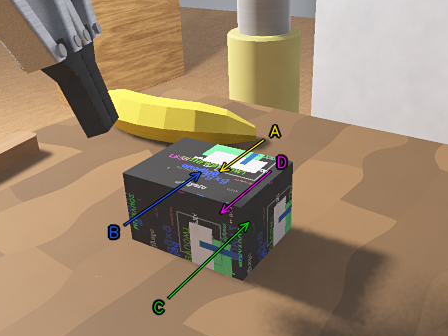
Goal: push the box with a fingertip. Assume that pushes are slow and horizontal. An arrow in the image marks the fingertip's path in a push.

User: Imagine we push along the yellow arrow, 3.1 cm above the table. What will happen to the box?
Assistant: It slides along with almost no turn.
